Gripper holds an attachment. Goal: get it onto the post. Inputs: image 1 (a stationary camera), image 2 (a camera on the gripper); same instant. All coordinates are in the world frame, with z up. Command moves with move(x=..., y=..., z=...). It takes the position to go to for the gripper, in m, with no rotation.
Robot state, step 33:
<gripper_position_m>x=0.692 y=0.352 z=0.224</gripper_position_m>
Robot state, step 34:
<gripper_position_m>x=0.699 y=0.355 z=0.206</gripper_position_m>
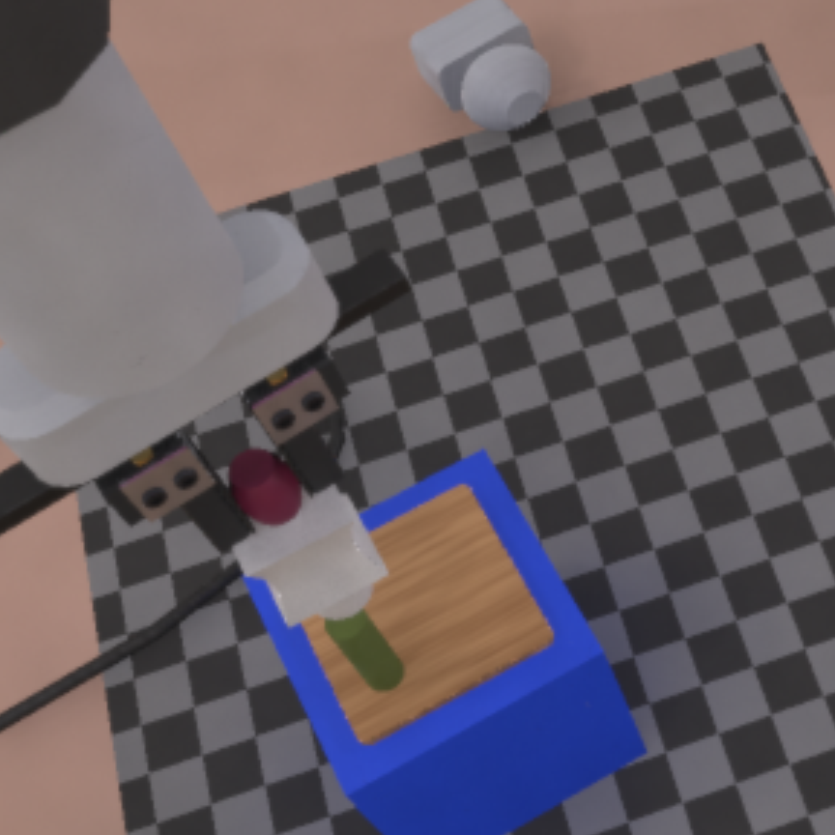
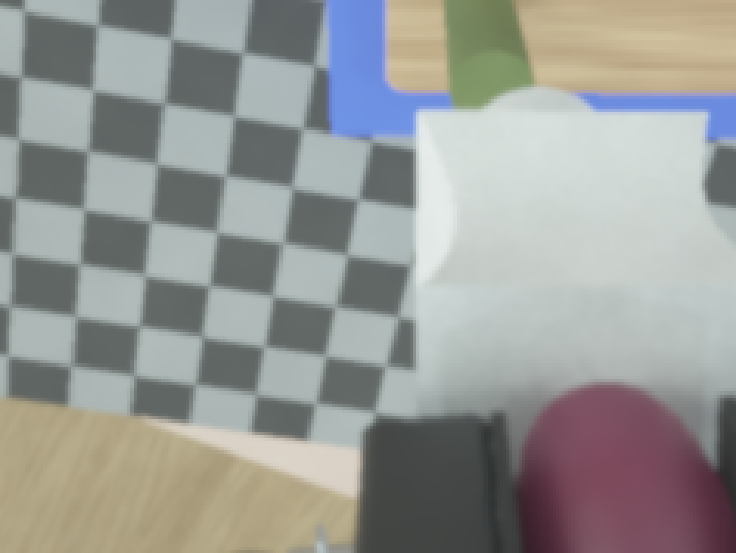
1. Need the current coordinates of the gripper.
x=0.699 y=0.355 z=0.206

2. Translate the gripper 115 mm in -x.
move(x=0.584, y=0.355, z=0.206)
